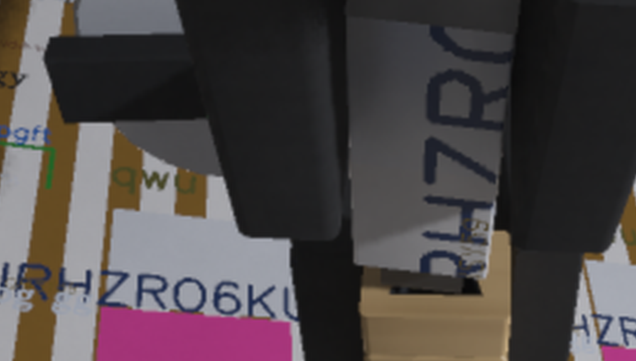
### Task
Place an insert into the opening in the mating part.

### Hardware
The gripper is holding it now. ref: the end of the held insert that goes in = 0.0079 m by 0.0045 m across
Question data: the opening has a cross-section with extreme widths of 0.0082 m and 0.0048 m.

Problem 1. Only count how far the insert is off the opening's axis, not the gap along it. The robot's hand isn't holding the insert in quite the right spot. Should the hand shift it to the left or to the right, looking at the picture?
It should shift it to the right.
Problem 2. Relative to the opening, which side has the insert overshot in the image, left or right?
Left
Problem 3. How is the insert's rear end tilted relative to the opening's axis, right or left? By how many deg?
right, 2 degrees
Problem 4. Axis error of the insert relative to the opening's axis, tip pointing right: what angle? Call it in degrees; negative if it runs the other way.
-2
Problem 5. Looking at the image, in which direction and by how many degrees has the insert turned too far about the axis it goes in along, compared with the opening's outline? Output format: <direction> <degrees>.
clockwise 5
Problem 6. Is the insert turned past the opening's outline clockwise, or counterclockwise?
clockwise
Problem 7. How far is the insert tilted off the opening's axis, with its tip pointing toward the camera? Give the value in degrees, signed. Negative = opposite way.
0
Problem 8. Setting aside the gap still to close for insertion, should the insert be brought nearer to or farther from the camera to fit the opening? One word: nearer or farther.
farther
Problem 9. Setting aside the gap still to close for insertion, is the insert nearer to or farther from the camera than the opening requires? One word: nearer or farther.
nearer
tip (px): [423, 271]
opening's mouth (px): [436, 272]
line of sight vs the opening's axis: 36 degrees
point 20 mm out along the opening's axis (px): [436, 130]
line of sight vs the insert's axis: 37 degrees
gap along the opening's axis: 1 mm
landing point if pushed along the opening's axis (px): [424, 279]
